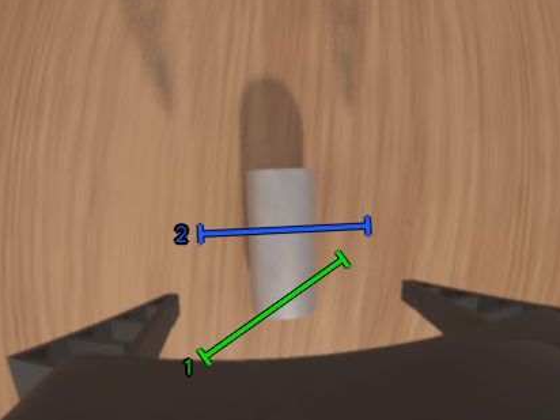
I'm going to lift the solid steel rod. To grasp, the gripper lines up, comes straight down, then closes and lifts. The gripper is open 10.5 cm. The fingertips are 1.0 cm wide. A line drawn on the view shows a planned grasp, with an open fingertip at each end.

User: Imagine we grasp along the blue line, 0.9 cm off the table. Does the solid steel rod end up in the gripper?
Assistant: Yes.
